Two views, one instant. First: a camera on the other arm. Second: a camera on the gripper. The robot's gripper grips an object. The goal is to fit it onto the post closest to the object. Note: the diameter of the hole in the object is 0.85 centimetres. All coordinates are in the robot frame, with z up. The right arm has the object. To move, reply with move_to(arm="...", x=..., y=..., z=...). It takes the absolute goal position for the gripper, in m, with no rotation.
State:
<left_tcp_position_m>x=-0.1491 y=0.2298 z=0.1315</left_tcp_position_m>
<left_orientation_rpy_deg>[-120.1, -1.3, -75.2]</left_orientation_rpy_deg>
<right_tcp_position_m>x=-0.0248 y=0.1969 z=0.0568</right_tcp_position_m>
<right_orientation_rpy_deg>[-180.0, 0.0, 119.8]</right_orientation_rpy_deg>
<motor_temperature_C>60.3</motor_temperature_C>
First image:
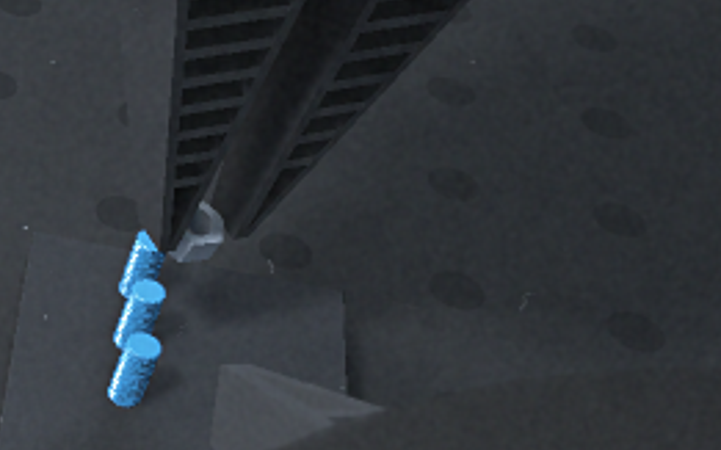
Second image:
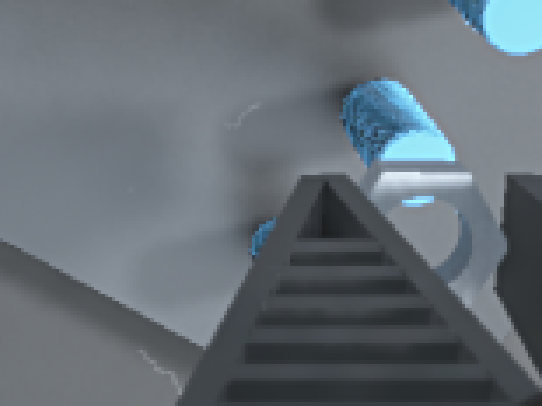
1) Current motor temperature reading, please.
60.3 C
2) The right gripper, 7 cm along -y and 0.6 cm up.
move_to(arm="right", x=-0.0248, y=0.1269, z=0.0628)
